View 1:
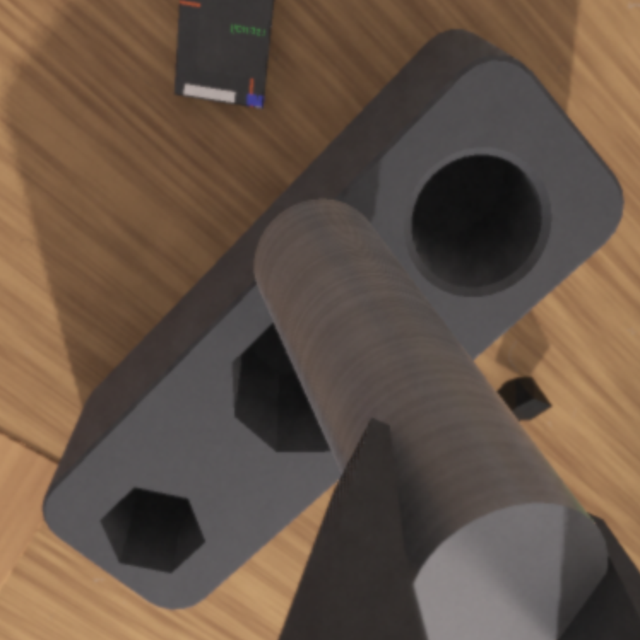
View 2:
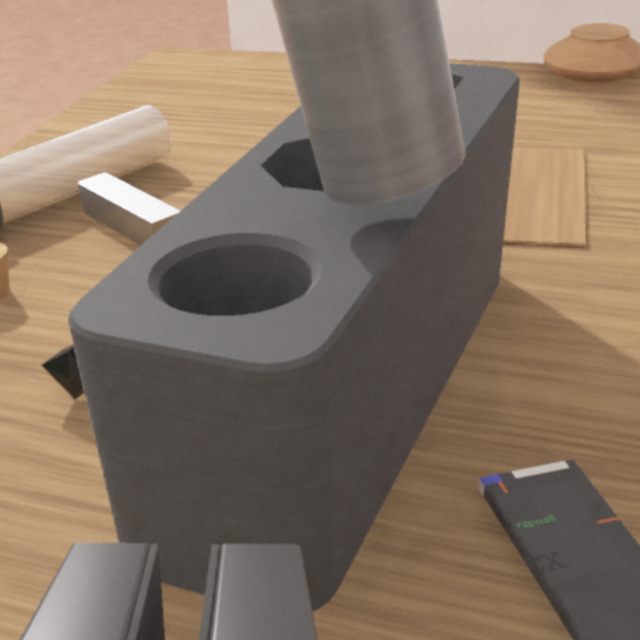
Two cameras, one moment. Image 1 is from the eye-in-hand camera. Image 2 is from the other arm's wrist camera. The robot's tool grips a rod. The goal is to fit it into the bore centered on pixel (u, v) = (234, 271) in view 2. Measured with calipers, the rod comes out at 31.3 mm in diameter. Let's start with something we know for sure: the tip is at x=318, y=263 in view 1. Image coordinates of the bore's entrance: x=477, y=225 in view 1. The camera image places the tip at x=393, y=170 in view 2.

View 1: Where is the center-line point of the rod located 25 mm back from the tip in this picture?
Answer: x=343, y=307
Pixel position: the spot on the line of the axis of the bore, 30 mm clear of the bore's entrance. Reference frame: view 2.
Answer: x=221, y=129
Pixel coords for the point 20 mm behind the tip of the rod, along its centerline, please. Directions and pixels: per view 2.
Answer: x=372, y=79
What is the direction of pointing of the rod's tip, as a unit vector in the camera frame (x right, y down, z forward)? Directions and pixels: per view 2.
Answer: [0.30, 0.74, 0.60]
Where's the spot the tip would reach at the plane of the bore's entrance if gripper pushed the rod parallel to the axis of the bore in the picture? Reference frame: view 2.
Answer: x=392, y=220
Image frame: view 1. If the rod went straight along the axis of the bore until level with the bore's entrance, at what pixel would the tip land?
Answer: x=317, y=249
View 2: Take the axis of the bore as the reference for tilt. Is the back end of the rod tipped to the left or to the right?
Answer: left
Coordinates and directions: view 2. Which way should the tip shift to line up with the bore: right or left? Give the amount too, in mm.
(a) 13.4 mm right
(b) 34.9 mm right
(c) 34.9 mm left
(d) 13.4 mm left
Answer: c
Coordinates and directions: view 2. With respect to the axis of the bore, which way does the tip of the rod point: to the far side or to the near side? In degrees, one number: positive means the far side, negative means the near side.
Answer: -1
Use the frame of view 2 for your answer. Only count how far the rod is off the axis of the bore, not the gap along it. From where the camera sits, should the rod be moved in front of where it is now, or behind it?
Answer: in front
